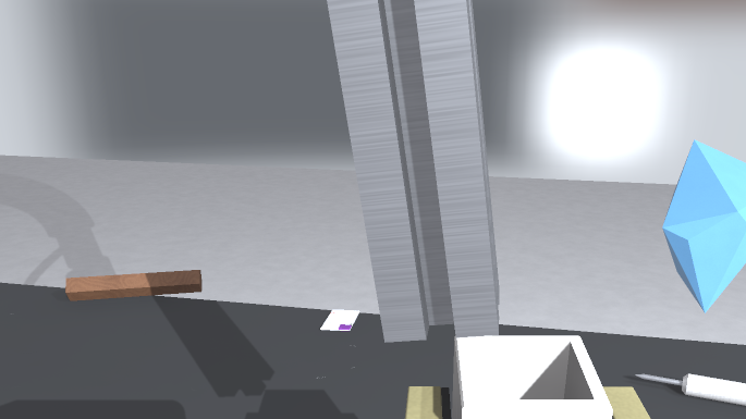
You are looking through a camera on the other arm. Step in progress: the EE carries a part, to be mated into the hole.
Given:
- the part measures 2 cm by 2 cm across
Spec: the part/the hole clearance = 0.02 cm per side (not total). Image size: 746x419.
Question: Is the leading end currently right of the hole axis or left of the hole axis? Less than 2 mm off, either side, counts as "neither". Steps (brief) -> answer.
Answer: Leading end at [445, 314], hole at [526, 368]
Gap along the axis ≈ 8.5 mm
Pushed straight in, it lands at [444, 353]
Its miss has a component of 82.8 px left
Scale that way ≈ 5.32 px/mm
Offset = 82.8 / 5.32 = 15.6 mm
Answer: left
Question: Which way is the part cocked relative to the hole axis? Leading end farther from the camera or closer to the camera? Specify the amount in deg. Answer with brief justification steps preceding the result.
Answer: If it were straight, the part would be seen about 63° from end-on
It's seen about 65° from end-on
Its back end leans 65 - 63 = 2° farther from the camera, so its leading end points closer to the camera
Answer: closer, 2°
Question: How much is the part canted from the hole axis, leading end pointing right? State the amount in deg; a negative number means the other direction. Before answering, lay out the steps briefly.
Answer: Leading end at [445, 314]
50 mm back along its center line: [409, 31]
If it were straight, that would be at [452, 29]
The difference has a component of 44.4 px left
At about 6.31 px/mm, that's 44.4 / 6.31 = 7.0 mm
Its back end leans asin(7.0 / 50) = 8° that way, so its leading end points right
Answer: 8
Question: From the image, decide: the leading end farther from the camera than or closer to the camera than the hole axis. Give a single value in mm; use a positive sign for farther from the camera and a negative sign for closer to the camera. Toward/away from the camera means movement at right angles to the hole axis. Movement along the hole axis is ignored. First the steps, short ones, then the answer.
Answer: Leading end at [445, 314], hole at [526, 368]
Gap along the axis ≈ 8.5 mm
Pushed straight in, it lands at [444, 353]
Its miss has a component of 9.3 px farther from the camera
Scale that way ≈ 2.73 px/mm
Offset = 9.3 / 2.73 = 3.4 mm
Answer: 3.4
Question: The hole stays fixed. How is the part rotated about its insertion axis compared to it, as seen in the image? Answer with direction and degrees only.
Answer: clockwise 6 degrees
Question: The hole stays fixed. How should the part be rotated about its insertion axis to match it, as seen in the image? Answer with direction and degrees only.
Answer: counterclockwise 6 degrees
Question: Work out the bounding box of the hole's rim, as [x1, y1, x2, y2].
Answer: [468, 340, 594, 399]
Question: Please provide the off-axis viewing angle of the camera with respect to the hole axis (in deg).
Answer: 59°
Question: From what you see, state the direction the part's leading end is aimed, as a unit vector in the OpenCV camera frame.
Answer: [0.13, 0.92, 0.38]
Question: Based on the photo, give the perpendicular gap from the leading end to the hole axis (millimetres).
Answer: 15.9 mm
